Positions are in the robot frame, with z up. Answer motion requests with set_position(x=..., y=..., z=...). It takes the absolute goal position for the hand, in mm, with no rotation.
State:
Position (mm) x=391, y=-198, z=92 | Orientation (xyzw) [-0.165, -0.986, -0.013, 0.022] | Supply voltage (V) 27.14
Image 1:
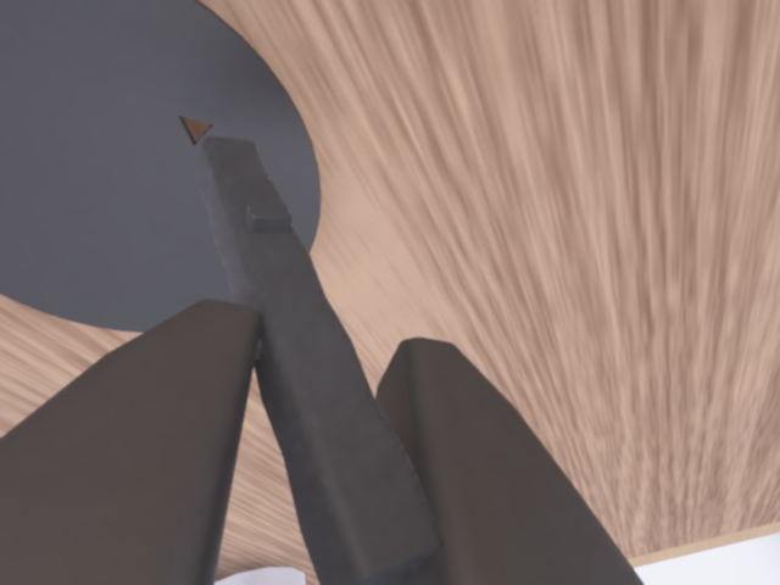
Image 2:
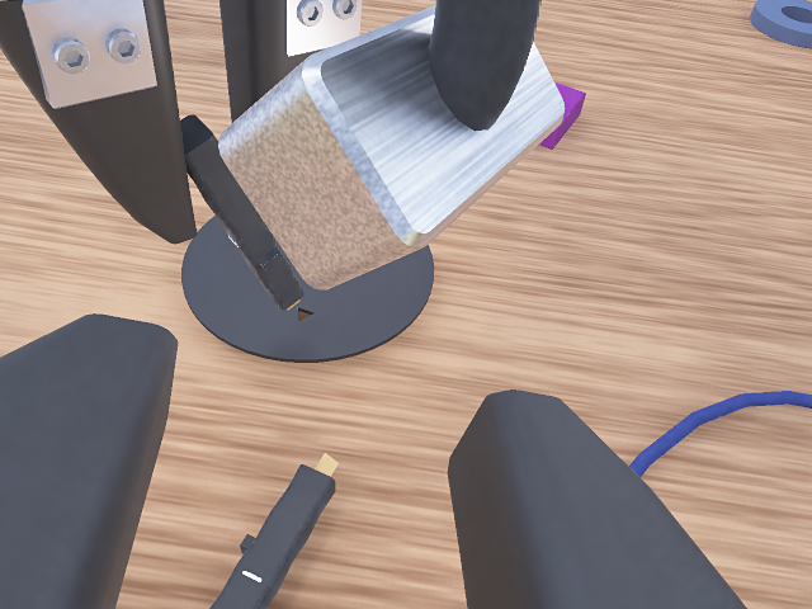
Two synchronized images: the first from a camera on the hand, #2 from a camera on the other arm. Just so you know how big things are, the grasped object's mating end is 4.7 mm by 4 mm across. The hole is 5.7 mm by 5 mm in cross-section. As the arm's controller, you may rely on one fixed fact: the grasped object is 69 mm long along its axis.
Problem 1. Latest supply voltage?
27.14 V
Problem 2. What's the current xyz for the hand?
x=391, y=-198, z=92
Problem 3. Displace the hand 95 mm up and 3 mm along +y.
set_position(x=391, y=-195, z=187)
